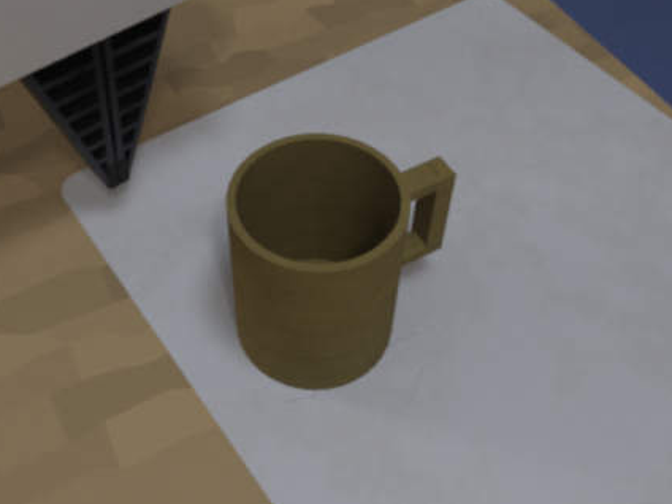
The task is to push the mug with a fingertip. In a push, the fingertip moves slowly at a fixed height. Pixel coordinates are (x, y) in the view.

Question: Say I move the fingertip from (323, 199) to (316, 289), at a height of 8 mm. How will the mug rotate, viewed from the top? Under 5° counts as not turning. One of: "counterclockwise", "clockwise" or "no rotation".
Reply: counterclockwise

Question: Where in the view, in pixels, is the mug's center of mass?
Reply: (329, 266)

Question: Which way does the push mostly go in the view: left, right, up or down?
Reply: down
